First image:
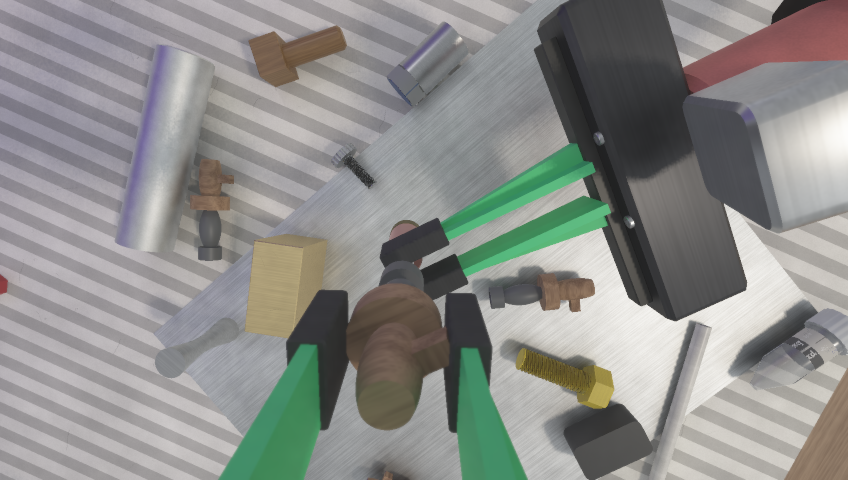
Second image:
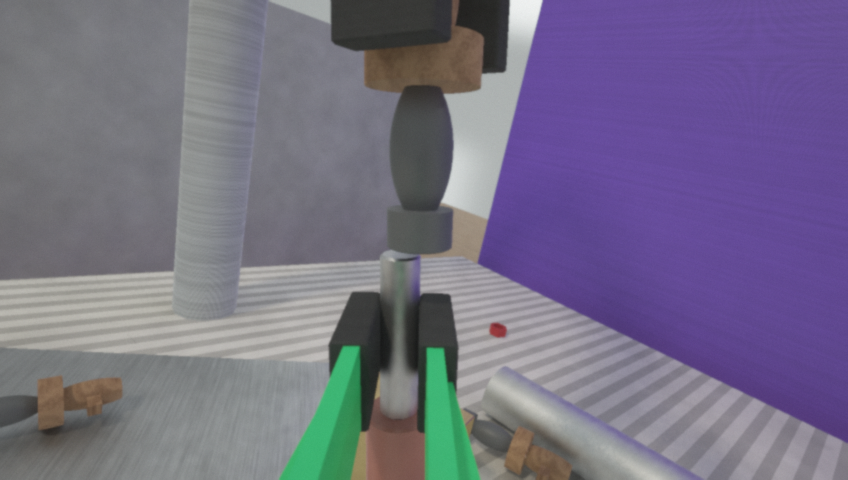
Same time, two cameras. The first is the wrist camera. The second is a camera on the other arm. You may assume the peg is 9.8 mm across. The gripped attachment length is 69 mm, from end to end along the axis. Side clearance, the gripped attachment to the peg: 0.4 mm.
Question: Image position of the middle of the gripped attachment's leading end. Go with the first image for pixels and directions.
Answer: (402, 280)
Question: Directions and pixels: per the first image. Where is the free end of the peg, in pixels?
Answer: (398, 293)
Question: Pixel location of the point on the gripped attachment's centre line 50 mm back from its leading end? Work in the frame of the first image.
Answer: (392, 355)
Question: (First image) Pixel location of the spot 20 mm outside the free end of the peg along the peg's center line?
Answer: (395, 317)
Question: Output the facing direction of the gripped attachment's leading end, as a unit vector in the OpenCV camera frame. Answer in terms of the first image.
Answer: [-0.01, -0.26, 0.97]
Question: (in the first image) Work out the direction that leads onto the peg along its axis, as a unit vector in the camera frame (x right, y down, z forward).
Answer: [-0.01, -0.26, 0.97]
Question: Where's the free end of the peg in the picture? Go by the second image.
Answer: (400, 253)
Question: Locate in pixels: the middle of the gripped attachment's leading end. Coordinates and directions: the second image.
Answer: (419, 246)
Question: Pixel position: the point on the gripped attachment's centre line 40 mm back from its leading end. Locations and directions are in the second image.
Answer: (423, 61)
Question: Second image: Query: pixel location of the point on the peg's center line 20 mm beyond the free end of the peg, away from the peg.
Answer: (401, 169)
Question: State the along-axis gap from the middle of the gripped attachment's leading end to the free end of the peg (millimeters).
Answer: 2.7 mm
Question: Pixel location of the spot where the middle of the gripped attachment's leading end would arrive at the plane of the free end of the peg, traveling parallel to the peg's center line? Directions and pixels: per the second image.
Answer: (419, 258)
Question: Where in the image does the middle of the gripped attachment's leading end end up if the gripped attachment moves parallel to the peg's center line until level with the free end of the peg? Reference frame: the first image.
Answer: (402, 278)
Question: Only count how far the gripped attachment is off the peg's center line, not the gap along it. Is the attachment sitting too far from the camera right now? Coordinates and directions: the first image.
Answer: No
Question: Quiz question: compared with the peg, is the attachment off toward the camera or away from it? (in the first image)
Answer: Toward it
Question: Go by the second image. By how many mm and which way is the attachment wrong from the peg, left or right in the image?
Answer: 4.4 mm right
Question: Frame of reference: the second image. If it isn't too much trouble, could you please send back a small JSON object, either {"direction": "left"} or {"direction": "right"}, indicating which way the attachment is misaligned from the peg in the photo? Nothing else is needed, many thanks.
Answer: {"direction": "right"}
